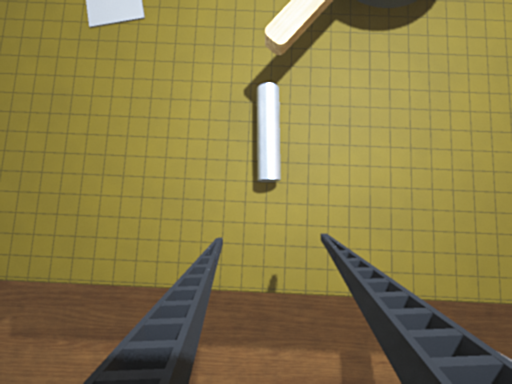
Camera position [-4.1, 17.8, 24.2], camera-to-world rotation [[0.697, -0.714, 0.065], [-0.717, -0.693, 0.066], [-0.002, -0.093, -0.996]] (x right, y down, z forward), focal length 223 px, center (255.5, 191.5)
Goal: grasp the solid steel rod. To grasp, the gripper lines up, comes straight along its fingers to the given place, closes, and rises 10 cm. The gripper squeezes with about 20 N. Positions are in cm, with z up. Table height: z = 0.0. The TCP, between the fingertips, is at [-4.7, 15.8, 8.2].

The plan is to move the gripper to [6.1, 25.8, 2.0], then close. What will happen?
It slips out of the fingers as they lift.

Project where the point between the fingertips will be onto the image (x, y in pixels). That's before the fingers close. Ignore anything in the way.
[269, 88]

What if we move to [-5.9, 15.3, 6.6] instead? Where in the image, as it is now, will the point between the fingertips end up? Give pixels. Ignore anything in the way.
[264, 252]

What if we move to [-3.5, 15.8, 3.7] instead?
[277, 223]

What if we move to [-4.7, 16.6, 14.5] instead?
[267, 242]

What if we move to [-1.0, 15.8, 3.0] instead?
[294, 203]
